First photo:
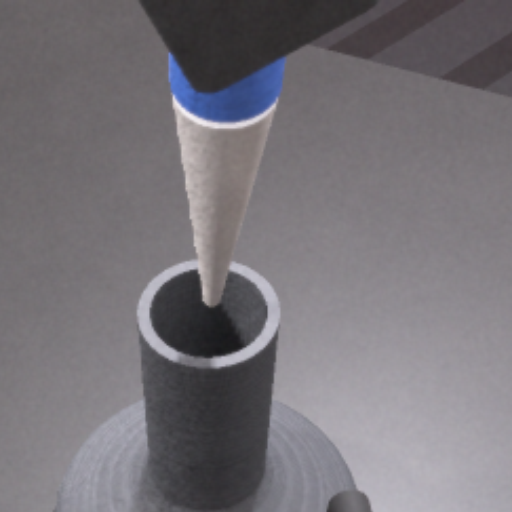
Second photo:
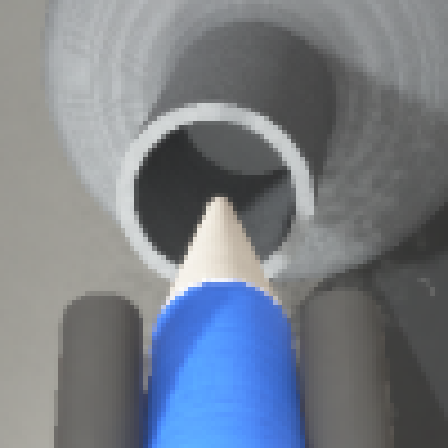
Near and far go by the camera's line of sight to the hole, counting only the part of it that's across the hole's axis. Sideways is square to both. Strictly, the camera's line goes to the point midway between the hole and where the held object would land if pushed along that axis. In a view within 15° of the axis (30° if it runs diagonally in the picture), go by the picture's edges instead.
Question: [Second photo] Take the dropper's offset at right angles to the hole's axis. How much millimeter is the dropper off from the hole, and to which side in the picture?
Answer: 1 mm to the right

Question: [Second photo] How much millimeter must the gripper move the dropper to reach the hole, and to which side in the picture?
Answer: 1 mm to the left

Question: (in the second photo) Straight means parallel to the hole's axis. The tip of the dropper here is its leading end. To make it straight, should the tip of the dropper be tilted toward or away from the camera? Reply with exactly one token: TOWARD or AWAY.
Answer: TOWARD

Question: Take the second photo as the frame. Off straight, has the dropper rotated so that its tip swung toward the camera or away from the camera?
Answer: Away from the camera

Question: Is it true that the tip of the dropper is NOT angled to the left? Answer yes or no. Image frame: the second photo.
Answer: no
